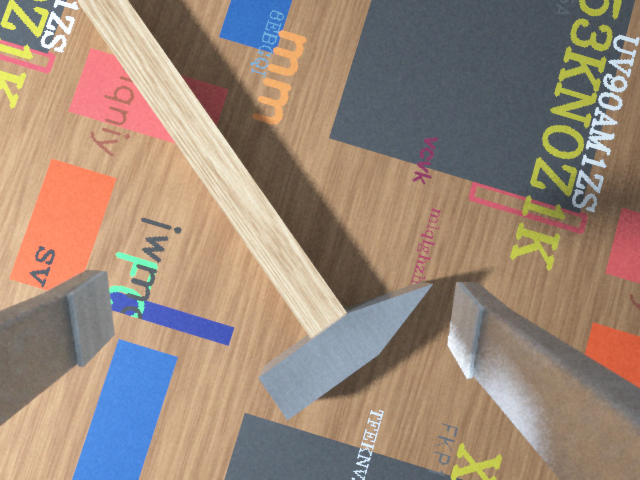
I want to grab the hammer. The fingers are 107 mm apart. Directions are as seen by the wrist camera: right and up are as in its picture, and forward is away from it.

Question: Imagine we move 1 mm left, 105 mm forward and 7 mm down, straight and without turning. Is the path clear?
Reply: No.
